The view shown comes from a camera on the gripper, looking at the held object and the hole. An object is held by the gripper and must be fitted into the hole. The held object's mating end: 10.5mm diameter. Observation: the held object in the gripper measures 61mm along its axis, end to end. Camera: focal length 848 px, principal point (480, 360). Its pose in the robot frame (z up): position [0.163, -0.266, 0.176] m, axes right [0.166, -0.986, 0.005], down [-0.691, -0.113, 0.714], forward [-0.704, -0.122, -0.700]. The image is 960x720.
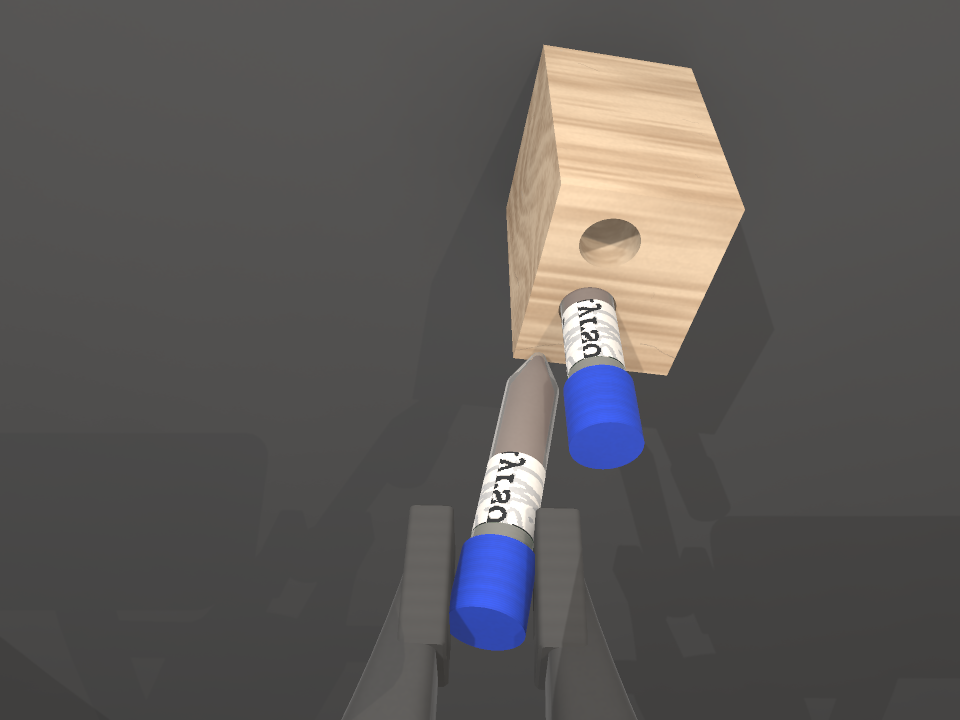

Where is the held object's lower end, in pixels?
(538, 356)
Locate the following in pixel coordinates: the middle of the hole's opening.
(609, 243)
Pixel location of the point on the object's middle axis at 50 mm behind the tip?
(497, 565)
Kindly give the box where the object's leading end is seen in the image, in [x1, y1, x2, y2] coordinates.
[532, 352, 545, 361]
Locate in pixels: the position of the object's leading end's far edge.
(539, 361)
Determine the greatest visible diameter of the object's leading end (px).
13 px
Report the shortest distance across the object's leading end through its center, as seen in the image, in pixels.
9 px
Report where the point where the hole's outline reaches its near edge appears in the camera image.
(608, 218)
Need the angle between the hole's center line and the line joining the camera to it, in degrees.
39°
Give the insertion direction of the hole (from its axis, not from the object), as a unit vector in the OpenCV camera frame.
[-0.01, -0.71, 0.70]
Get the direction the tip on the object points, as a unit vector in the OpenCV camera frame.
[0.18, -0.68, 0.71]
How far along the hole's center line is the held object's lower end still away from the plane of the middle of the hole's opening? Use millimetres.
1.9 mm
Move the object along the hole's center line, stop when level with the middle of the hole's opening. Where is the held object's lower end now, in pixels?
(538, 350)
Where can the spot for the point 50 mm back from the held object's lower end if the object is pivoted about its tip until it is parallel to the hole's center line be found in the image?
(555, 576)
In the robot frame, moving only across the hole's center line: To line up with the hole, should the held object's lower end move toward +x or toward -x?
+x
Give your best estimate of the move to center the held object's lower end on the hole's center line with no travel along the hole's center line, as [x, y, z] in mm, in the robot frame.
[28.9, -7.0, 0.0]
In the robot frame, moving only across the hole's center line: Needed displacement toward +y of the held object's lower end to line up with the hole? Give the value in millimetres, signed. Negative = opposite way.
-7.0
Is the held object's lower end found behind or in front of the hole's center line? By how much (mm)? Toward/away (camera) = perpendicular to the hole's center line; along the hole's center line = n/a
behind, 25.0 mm
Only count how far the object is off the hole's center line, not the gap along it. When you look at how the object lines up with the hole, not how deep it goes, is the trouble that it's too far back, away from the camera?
Yes
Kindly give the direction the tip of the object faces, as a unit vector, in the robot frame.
[0.00, -0.19, -0.98]
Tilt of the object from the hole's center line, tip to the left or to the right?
right
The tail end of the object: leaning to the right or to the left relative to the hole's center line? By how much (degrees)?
left, 10°
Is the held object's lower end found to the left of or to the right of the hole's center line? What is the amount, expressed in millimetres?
left, 16.1 mm
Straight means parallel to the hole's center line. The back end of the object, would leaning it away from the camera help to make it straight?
Yes
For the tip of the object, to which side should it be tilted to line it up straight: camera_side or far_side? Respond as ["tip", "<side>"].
["tip", "camera_side"]
